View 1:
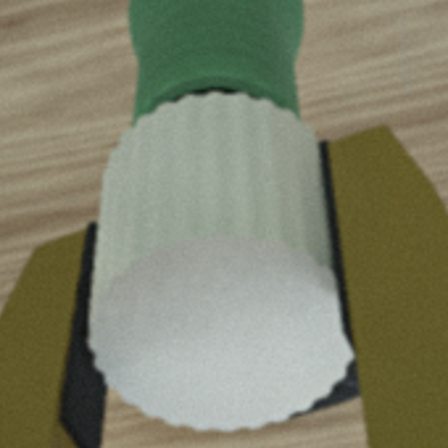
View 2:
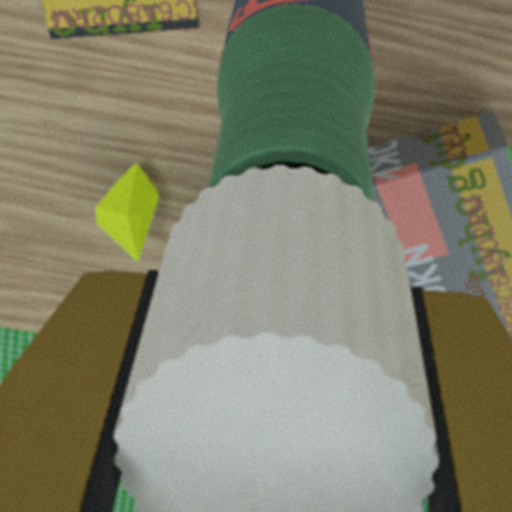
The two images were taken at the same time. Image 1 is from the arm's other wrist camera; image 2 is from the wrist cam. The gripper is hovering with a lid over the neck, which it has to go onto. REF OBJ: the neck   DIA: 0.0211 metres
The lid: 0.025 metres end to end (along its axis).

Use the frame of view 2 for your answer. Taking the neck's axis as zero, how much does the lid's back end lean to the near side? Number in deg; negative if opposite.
2.3

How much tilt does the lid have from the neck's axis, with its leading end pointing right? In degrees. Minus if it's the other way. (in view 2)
0.0
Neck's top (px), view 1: [216, 149]
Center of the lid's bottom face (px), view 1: [219, 190]
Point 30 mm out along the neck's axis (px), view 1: [217, 309]
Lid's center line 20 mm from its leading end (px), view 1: [222, 307]
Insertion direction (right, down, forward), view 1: [0.00, -0.56, 0.83]
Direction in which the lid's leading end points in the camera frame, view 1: [-0.02, -0.59, 0.81]
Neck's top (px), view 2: [289, 221]
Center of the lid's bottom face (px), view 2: [284, 269]
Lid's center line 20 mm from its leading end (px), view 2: [277, 416]
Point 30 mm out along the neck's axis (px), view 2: [278, 435]
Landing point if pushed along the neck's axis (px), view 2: [287, 220]
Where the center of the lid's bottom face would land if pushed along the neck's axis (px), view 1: [218, 149]

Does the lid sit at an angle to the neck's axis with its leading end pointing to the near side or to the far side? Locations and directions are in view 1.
Near side
